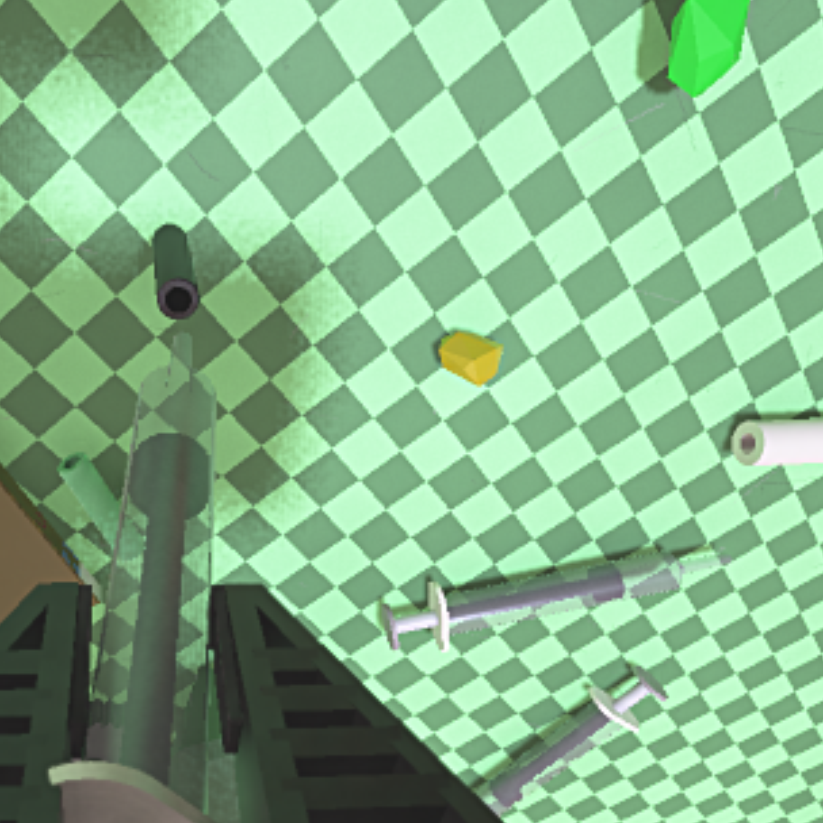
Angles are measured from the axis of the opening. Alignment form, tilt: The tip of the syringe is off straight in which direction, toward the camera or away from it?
The tip is off straight by 6° toward the camera.

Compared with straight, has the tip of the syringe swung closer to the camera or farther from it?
closer

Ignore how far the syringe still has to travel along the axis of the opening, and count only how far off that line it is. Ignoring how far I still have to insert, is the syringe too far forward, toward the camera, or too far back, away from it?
It's too far back.

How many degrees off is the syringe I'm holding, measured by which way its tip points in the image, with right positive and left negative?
7°
